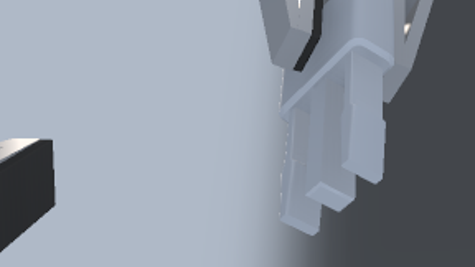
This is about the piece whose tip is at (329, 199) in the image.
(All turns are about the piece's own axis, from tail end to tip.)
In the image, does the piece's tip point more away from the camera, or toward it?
Toward

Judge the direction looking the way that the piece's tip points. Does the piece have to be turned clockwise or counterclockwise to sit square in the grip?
Clockwise
